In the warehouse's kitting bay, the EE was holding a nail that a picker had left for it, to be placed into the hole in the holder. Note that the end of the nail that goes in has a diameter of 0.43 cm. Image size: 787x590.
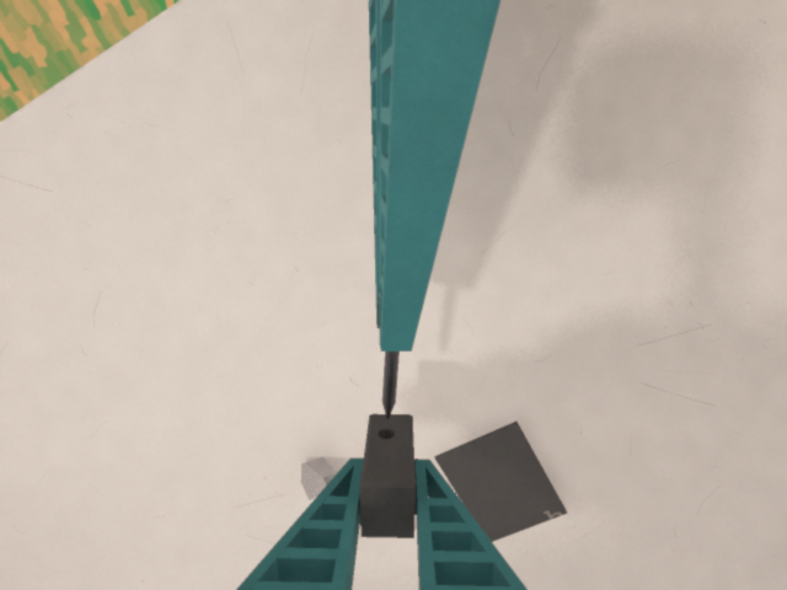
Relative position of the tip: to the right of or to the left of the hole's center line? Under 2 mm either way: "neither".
neither
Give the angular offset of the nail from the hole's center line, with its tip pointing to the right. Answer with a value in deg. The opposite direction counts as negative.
-3
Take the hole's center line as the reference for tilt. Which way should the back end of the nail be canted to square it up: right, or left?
It should be canted left.
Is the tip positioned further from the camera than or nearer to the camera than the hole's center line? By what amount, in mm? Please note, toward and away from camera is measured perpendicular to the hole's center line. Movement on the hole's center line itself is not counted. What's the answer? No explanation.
further, 3.2 mm
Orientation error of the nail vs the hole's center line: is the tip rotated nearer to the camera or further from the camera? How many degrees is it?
further, 6°
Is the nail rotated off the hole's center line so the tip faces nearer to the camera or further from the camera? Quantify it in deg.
further, 6°
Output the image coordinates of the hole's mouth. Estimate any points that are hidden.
(386, 433)
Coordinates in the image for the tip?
(387, 418)
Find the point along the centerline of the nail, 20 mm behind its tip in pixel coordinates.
(391, 363)
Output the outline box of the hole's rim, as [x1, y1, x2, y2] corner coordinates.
[377, 428, 395, 439]
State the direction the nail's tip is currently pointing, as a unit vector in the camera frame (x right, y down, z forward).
[-0.06, 0.92, 0.39]
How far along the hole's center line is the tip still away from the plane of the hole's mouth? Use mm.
3.3 mm
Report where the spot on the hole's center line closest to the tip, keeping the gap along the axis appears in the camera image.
(386, 424)
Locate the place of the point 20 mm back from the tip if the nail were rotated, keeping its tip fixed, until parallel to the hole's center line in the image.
(387, 360)
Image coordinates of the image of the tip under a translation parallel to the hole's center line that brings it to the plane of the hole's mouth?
(387, 427)
